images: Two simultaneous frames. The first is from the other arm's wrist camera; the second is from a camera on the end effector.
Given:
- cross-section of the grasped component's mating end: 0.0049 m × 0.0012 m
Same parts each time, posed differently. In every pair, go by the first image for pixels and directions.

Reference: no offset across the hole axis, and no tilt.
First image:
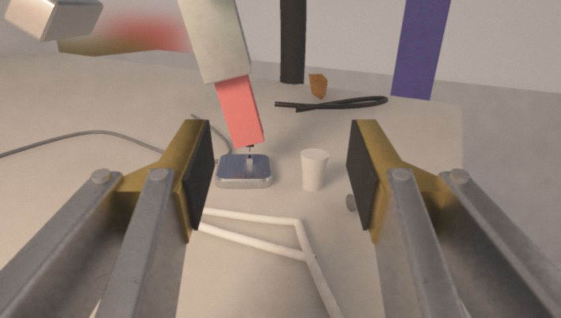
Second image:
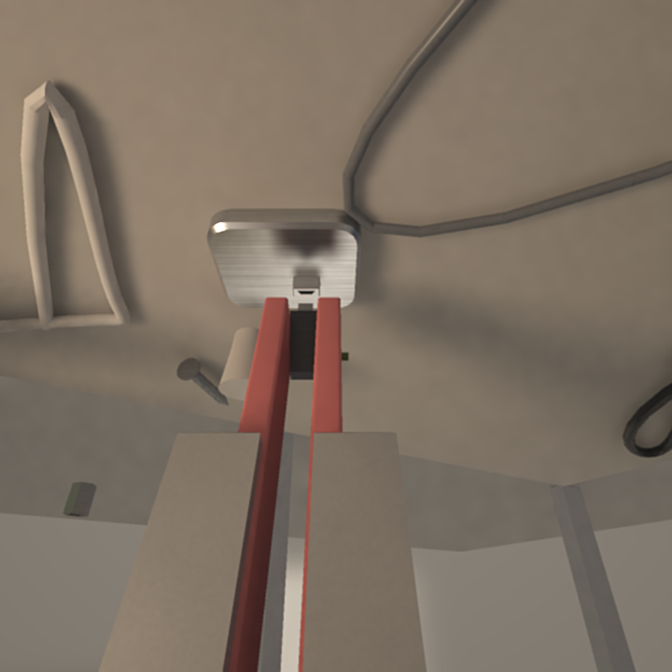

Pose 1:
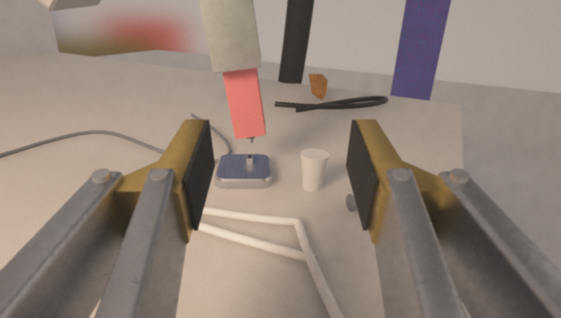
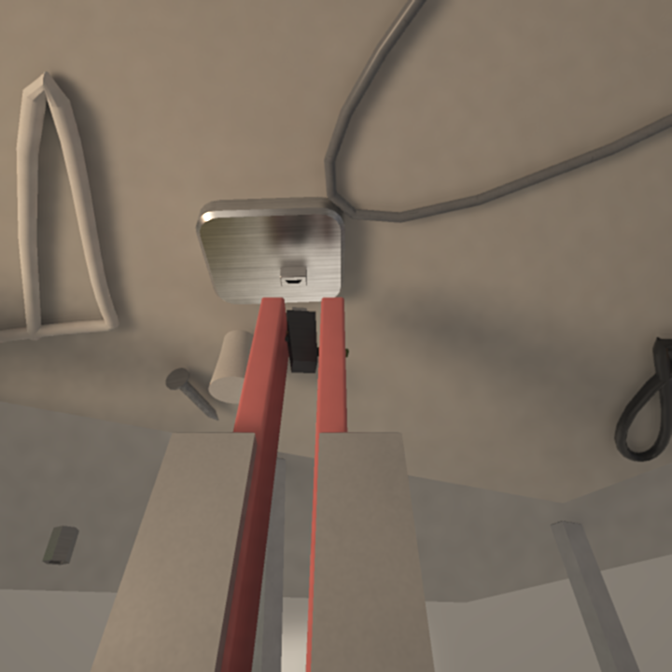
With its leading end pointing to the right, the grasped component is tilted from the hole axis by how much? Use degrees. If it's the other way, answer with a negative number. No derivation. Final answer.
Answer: 8

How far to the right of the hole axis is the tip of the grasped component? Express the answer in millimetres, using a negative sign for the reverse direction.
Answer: 2.1

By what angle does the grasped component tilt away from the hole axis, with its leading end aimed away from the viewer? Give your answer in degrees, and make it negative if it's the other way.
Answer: -4

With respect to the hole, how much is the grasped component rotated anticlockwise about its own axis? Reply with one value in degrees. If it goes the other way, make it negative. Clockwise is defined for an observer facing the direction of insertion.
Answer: -11
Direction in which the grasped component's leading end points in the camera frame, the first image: [0.10, 0.93, 0.34]

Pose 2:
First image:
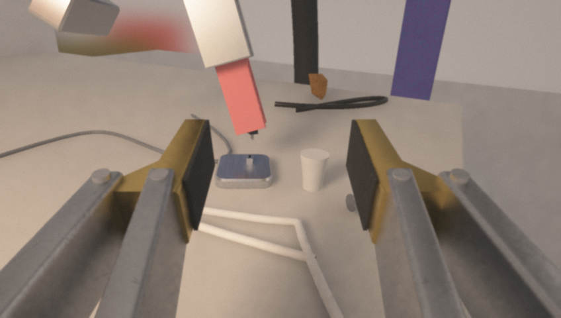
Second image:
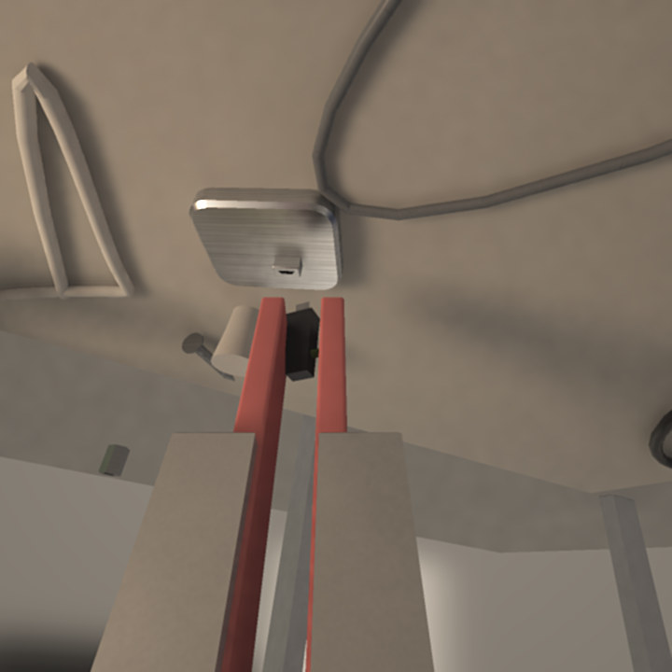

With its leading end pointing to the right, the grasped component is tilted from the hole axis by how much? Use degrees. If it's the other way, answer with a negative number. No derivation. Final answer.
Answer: 1

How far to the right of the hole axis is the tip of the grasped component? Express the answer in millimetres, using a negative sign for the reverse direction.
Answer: 2.0

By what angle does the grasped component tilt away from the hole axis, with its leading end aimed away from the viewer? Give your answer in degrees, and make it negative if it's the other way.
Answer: -6

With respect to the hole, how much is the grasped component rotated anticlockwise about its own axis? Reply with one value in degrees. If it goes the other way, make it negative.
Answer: 18
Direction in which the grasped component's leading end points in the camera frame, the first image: [-0.01, 0.96, 0.30]

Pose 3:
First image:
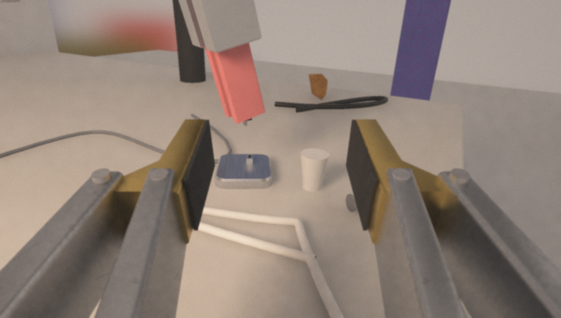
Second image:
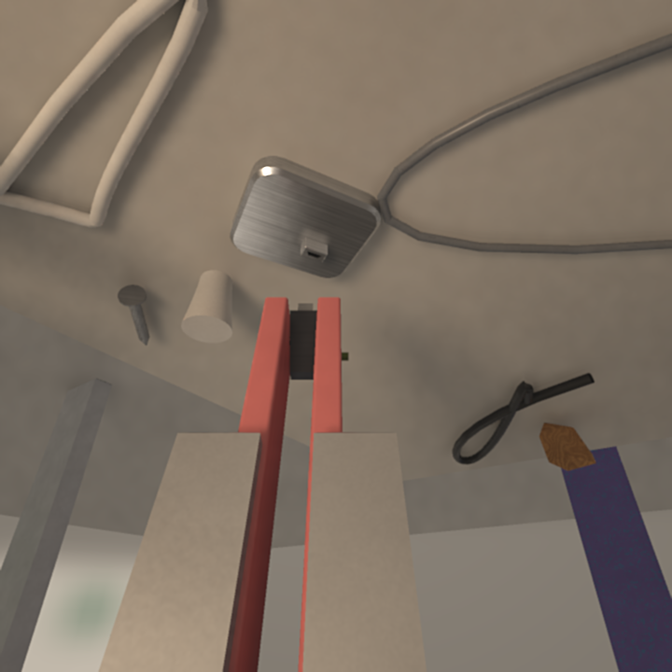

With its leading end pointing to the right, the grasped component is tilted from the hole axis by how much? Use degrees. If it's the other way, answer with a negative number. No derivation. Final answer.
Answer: 0

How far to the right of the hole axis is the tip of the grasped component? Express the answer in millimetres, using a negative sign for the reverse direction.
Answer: -3.4

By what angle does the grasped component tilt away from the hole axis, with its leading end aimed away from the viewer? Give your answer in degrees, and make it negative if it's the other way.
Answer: 0

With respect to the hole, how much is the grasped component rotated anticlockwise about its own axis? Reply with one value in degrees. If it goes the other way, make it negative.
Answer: 26
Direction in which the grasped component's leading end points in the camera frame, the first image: [-0.04, 0.92, 0.40]

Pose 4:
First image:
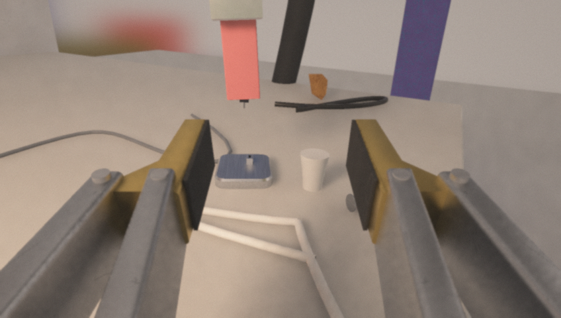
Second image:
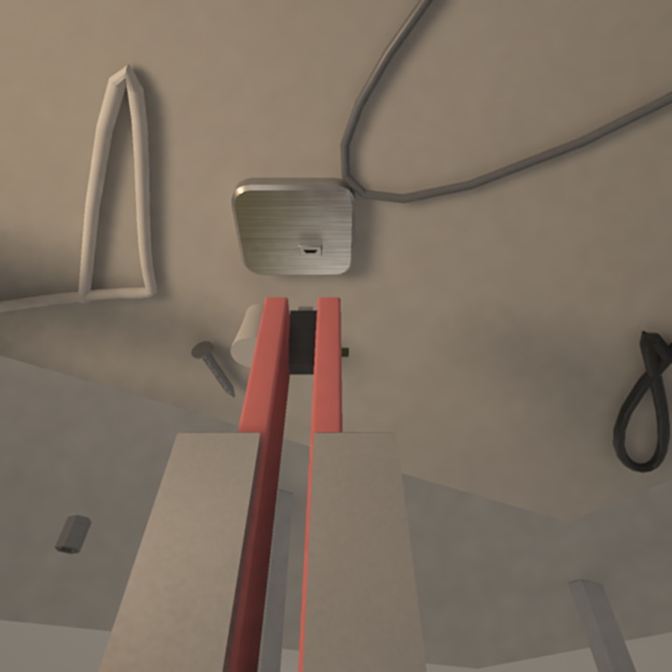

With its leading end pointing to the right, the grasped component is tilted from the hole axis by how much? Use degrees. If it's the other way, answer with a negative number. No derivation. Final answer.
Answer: 0

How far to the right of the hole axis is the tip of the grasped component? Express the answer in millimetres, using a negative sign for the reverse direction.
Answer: -4.1

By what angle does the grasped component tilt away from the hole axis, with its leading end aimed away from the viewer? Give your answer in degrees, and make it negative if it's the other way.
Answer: 0

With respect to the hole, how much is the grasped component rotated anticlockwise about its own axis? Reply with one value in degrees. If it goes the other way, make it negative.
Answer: 0
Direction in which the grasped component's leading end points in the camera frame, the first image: [-0.04, 0.92, 0.40]

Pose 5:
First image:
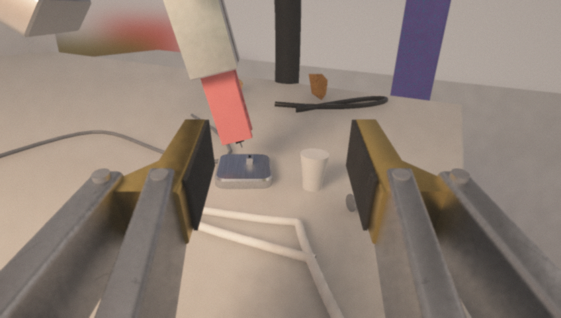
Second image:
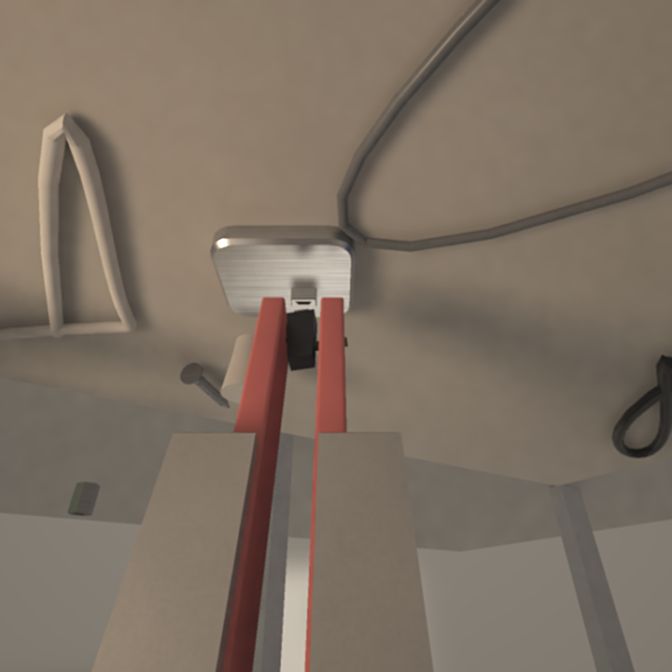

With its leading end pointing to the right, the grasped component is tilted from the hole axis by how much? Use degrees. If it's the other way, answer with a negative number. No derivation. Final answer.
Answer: 20

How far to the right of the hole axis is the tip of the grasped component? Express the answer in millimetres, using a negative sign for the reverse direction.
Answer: -6.0

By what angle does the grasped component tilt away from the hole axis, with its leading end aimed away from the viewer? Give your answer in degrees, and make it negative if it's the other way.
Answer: -4
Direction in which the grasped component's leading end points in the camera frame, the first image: [0.30, 0.89, 0.35]
